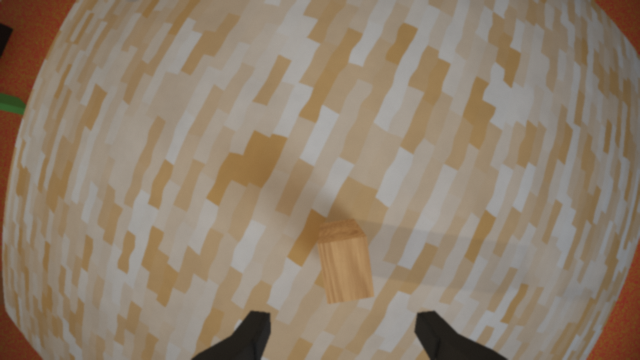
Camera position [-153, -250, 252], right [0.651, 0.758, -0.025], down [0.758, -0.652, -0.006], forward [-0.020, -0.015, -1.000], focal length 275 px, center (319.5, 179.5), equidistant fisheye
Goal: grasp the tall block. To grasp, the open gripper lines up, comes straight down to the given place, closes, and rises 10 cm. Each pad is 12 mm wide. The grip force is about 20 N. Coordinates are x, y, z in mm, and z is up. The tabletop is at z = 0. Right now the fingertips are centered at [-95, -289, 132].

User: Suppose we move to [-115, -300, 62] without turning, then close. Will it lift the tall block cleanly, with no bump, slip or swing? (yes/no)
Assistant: no
